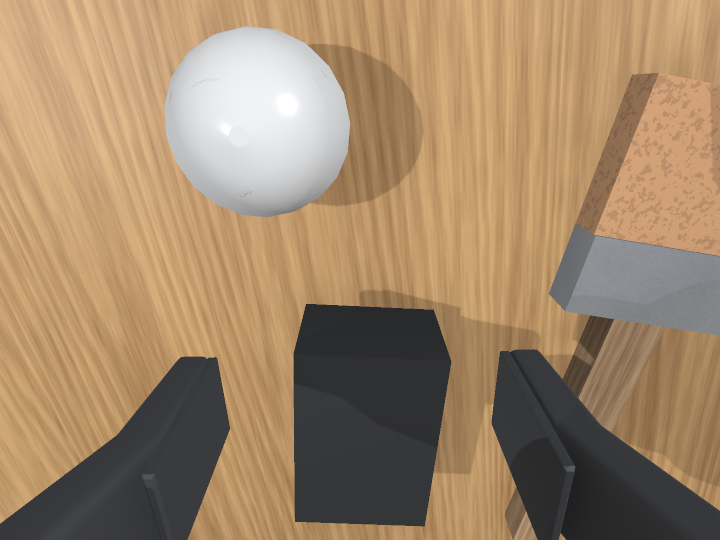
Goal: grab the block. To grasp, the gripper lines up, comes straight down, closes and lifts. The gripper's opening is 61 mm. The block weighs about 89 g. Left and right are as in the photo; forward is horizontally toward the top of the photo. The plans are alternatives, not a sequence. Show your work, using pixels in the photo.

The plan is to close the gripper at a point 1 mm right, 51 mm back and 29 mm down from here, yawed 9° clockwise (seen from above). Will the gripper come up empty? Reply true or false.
Open fingertips: (270, 449) and (450, 466)
Their height above the table: 27 mm
Way in: clear.
The fingers overlap it by 5 mm from their tips.
Width at the pads: 46 mm
Once gripped, the pads press on it head-on.
Weight: about 89 g
Center of mass: (365, 414), 9 mm horizontally from the middle of where it's gripped
The pads can hold that.
Answer: false

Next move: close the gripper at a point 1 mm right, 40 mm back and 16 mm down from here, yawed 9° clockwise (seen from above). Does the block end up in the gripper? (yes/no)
Open fingertips: (260, 455) and (463, 475)
Their height above the table: 40 mm
Way in: clear.
Between the pads: nothing. They close 8 mm short of it.
Answer: no

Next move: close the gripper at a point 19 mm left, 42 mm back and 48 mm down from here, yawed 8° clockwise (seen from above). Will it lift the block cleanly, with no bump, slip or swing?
Open fingertips: (223, 390) and (389, 405)
Their height above the table: 8 mm
Way in: a finger hits the block at (403, 431).
Answer: No.

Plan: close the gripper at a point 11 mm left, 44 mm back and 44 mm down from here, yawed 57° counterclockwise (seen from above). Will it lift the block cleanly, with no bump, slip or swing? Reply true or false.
Open fingertips: (287, 464) and (373, 349)
Their height above the table: 13 mm
Way in: a finger hits the block at (350, 365).
Answer: false
